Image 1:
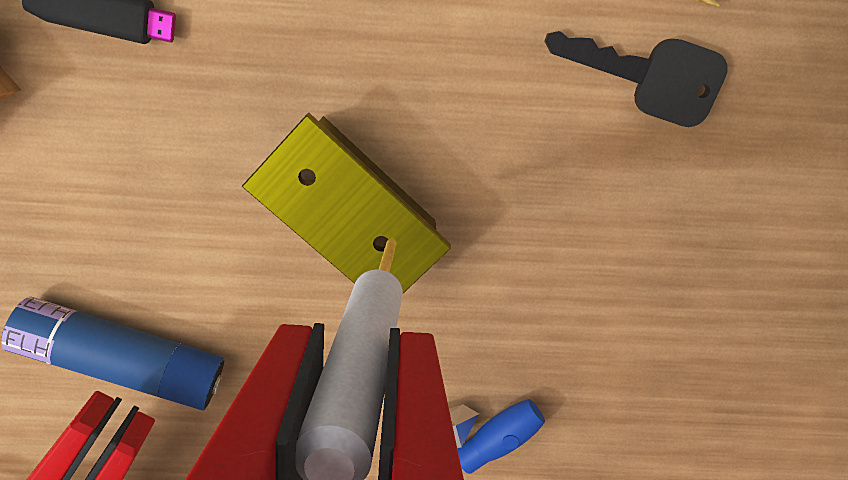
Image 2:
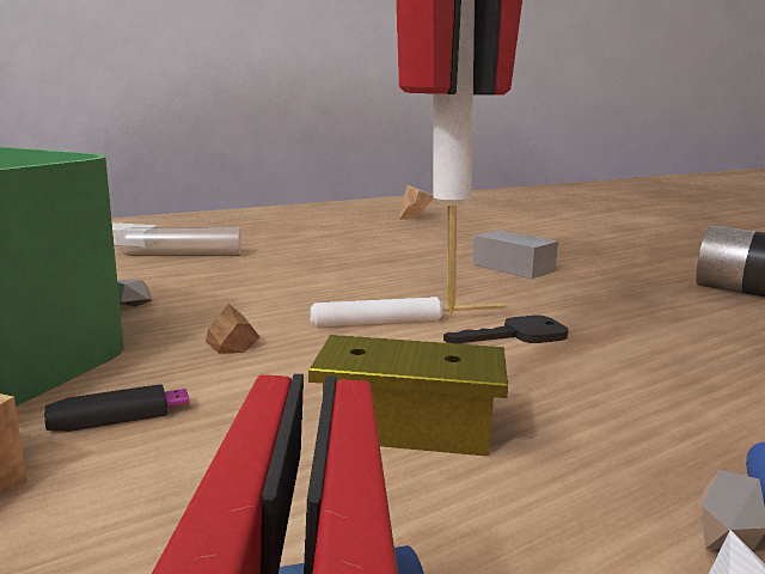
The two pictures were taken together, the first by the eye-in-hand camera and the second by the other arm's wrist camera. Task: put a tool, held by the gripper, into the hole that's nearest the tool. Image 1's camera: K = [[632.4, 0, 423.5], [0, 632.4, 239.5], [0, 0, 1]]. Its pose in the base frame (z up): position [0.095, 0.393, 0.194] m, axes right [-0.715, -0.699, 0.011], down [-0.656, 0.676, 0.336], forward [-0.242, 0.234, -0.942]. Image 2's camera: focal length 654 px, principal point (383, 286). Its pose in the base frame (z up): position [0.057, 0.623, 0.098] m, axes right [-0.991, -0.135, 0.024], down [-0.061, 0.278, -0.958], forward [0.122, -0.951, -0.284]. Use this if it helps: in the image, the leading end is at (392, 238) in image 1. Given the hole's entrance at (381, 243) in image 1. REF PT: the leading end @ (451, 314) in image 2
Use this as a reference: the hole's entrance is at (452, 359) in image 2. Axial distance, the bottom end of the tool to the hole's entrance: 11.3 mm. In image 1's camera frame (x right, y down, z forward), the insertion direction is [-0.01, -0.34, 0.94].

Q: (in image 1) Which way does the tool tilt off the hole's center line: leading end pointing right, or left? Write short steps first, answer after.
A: Leading end at (392, 238)
50 mm back along its center line: (369, 323)
If it were straight, that would be at (383, 325)
The difference has a component of 14.2 px left
At about 5.21 px/mm, that's 14.2 / 5.21 = 2.7 mm
Its back end leans asin(2.7 / 50) = 3° that way, so its leading end points right
Final answer: right
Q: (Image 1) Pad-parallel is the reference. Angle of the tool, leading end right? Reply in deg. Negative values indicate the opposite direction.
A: 3
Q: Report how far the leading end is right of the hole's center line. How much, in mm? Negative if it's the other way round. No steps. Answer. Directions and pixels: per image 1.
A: 2.9
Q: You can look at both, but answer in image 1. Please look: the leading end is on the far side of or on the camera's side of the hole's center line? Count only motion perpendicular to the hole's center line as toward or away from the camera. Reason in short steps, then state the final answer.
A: Image 1: leading end at (392, 238), hole at (381, 243)
Image 2: leading end at (451, 314), hole at (452, 359)
Let g be the gap along the axis, d the offset away from image 1's camera, and s the offset to the right in image 1
s ≈ 2.9 mm
In image 1 it looks -1.9 mm out along the axis: 0.35 g + 0.94 d - 0.02 s = -1.9
In image 2 it looks 13.0 mm out along the axis: 0.92 g - 0.31 d + 0.22 s = 13.0
Solving: g = 11.4 mm, d = -6.2 mm
Final answer: camera's side
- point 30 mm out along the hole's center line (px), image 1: (374, 286)
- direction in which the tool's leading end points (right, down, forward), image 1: [0.04, -0.33, 0.94]
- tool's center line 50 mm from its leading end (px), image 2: (452, 143)
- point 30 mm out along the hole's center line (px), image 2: (458, 259)
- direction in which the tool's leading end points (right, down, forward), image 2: [0.02, 0.95, 0.31]
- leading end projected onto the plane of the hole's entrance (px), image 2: (449, 350)
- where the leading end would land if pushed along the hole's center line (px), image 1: (394, 225)
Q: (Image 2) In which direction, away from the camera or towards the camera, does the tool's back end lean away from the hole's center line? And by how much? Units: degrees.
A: towards, 2 degrees
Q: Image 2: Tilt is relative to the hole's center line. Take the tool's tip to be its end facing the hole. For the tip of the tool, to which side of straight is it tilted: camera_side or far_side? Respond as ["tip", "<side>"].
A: ["tip", "far_side"]
